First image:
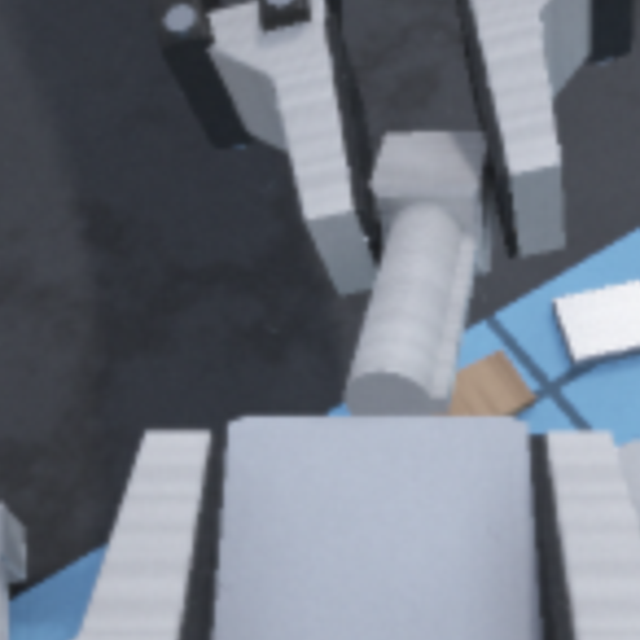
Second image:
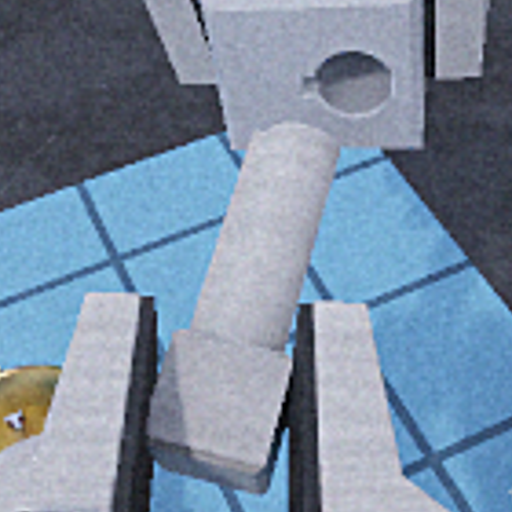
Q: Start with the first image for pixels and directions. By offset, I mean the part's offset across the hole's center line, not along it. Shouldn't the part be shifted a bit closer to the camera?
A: Yes
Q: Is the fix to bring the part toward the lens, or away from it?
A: Toward the lens, 2 mm.
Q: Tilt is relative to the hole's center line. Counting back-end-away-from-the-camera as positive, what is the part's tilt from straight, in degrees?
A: 15 degrees
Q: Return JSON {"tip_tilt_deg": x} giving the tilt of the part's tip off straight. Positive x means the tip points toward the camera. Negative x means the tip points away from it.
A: {"tip_tilt_deg": 15}
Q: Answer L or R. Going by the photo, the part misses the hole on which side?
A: R
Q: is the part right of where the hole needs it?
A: yes
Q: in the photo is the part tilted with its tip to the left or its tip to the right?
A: left
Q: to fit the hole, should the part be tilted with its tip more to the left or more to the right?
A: right
